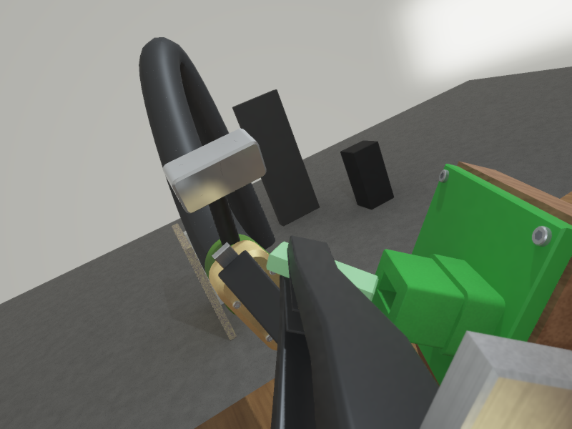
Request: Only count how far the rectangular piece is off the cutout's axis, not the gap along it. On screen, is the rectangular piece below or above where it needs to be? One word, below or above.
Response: below
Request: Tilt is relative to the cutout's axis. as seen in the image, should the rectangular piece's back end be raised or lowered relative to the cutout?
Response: it should be lowered.
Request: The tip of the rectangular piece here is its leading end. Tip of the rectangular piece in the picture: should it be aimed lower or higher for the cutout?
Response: higher
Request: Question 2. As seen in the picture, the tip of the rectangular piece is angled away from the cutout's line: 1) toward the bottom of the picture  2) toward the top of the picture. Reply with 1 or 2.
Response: 1
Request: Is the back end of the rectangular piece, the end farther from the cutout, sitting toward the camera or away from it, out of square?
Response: Away from it
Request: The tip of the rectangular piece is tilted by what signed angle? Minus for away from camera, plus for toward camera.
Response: +19.6°
